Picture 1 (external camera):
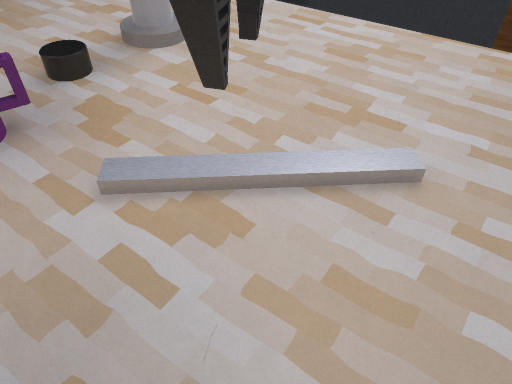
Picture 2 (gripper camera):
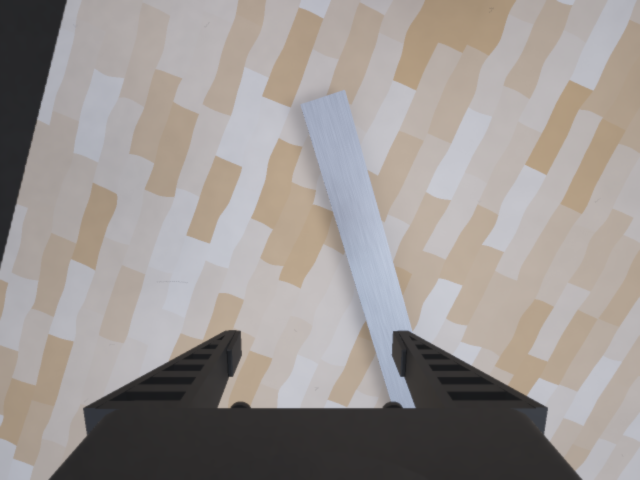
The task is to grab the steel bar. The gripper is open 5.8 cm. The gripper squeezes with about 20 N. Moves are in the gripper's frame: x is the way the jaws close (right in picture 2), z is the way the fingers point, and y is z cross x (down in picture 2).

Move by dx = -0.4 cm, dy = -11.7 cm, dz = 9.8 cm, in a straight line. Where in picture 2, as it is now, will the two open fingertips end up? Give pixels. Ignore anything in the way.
(263, 82) and (360, 82)

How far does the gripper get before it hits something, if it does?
All the way
